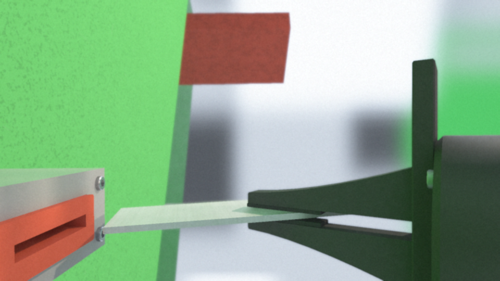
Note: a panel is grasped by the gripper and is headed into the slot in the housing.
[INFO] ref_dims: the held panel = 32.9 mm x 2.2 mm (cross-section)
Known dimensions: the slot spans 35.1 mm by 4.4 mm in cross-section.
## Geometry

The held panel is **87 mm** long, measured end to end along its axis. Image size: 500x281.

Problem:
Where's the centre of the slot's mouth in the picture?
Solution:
(56, 234)
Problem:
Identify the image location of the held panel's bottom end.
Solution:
(112, 219)
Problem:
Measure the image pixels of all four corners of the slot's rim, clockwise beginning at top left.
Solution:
(14, 245), (85, 213), (86, 226), (14, 263)
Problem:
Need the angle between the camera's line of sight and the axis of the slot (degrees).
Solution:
61°
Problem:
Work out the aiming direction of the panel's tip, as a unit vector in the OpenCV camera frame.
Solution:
[-0.98, 0.03, -0.19]
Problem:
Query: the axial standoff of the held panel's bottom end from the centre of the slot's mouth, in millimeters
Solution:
5.7 mm
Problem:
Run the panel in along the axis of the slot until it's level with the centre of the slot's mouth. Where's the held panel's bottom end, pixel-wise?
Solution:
(97, 219)
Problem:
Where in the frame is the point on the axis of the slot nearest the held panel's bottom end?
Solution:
(76, 234)
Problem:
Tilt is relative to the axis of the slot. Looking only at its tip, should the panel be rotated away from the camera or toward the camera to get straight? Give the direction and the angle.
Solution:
Away from the camera, 11°
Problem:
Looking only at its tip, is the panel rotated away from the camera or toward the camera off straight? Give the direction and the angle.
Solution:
Toward the camera, 11°
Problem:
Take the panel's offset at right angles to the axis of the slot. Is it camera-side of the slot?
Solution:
No.
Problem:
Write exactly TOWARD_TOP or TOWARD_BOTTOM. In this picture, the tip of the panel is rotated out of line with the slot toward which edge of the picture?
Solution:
TOWARD_BOTTOM
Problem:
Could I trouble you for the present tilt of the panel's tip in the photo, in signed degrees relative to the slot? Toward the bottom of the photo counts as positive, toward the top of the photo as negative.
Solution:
+4°
